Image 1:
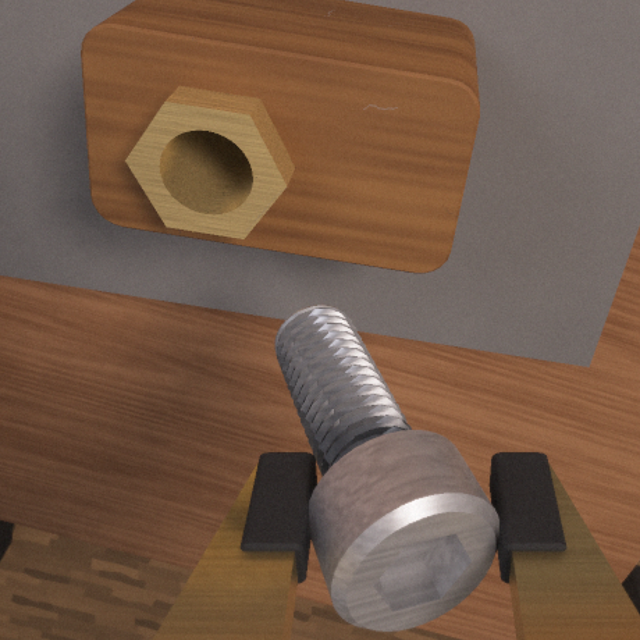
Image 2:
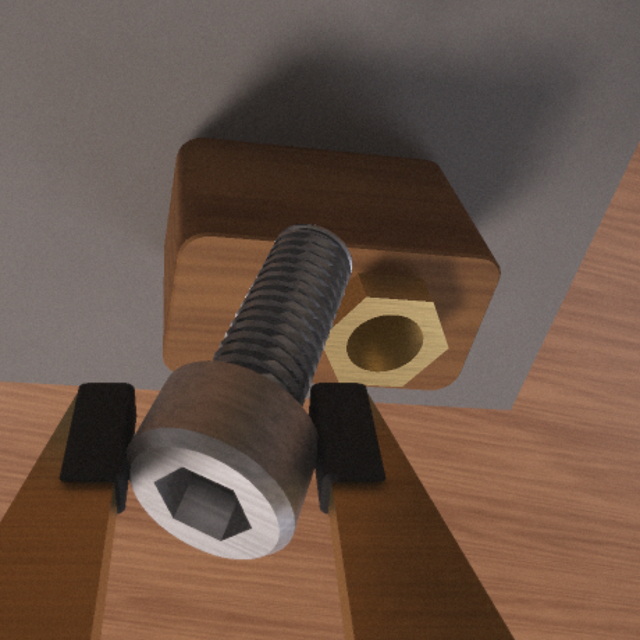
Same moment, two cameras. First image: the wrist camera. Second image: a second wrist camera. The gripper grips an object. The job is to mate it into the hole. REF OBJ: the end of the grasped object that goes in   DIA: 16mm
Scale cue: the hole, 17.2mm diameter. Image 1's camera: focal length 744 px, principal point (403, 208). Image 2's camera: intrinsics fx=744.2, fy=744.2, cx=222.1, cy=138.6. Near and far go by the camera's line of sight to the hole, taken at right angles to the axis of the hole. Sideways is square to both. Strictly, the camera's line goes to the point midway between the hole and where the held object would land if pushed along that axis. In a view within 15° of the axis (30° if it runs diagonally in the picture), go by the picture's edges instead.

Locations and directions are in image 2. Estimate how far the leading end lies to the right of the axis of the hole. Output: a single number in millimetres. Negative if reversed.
-8.6
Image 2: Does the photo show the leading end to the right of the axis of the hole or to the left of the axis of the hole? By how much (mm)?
left, 8.6 mm
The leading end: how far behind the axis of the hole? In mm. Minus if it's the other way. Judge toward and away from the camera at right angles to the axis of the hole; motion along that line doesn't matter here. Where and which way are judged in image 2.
-35.5
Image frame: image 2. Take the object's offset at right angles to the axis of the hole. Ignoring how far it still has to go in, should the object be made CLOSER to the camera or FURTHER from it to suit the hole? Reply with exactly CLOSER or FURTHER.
FURTHER
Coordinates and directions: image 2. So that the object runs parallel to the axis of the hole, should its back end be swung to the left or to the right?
right
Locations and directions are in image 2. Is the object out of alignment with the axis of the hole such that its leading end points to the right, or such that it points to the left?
right
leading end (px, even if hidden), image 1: (313, 336)
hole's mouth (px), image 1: (206, 173)
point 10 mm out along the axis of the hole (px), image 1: (189, 199)
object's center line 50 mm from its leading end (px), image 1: (410, 543)
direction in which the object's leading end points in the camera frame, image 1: [-0.37, -0.43, 0.82]
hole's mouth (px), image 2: (384, 344)
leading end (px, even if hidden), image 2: (313, 255)
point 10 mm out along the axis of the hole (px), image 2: (396, 378)
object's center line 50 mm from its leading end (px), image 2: (215, 474)
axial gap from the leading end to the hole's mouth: 7.0 mm
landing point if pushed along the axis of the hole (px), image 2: (307, 233)
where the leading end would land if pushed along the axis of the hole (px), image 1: (319, 314)
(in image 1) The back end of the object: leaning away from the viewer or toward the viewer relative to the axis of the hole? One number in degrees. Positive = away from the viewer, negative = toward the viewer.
-12
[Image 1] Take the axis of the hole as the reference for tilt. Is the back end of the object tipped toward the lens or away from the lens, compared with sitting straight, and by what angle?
Toward the lens, 12°
